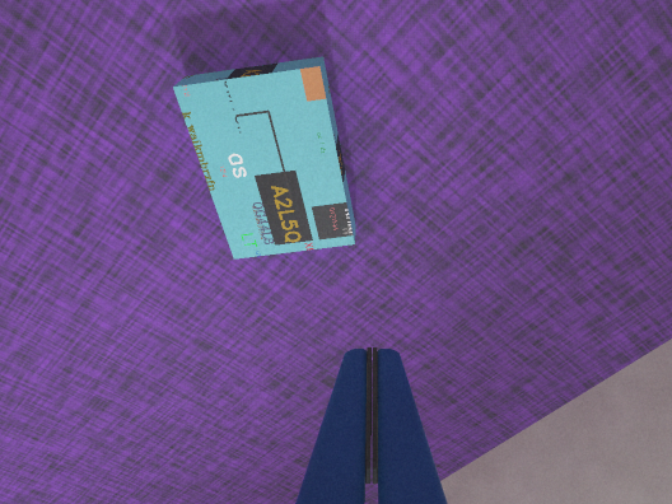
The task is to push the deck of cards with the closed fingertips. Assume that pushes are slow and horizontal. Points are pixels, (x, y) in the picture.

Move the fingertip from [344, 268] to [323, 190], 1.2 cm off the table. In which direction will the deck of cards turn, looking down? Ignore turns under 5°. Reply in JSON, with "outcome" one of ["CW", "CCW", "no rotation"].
{"outcome": "CCW"}
